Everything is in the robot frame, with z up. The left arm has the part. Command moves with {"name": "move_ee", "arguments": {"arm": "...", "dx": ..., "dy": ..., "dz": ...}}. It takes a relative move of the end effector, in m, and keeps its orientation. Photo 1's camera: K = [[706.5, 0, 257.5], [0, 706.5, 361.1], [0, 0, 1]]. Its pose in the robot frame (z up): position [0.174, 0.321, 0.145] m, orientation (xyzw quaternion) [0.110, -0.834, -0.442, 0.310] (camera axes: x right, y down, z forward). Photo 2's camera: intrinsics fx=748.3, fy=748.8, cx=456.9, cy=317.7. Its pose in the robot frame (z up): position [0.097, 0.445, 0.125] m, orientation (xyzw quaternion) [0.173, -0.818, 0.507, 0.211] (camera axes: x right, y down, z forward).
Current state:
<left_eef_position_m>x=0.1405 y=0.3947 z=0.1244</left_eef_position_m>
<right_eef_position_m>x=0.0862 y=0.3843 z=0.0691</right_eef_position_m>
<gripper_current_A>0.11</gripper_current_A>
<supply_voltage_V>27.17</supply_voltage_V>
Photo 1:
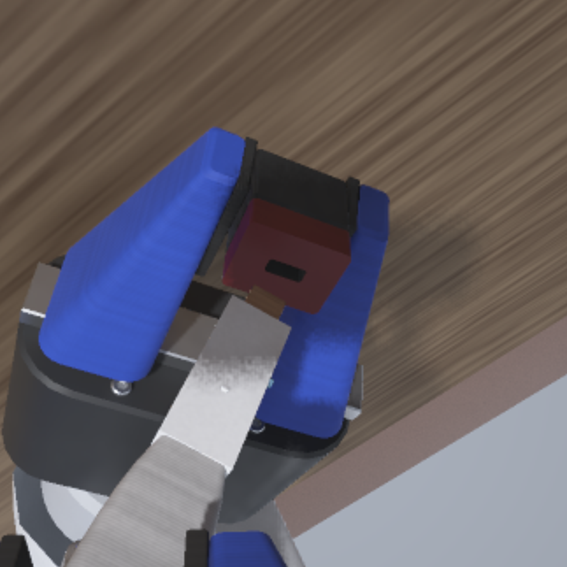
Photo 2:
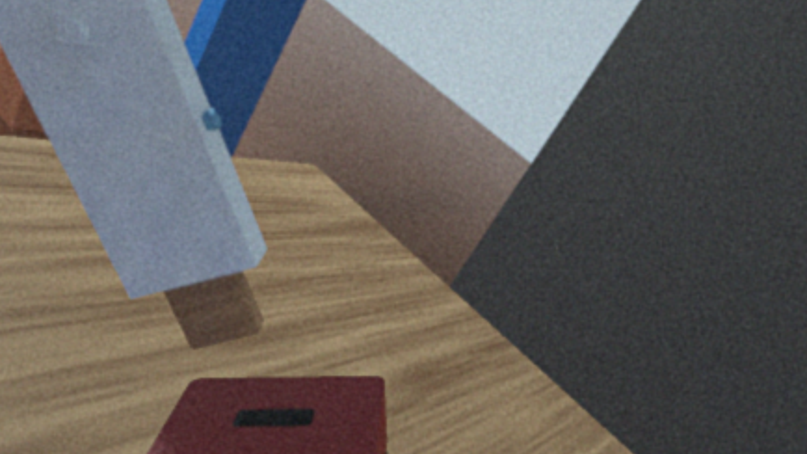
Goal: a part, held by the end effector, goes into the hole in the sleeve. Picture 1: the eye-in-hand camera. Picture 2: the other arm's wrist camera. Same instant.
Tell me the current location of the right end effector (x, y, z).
x=0.0862 y=0.3843 z=0.0691

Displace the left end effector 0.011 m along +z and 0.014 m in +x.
{"name": "move_ee", "arguments": {"arm": "left", "dx": 0.0140, "dy": 0.0000, "dz": 0.0110}}
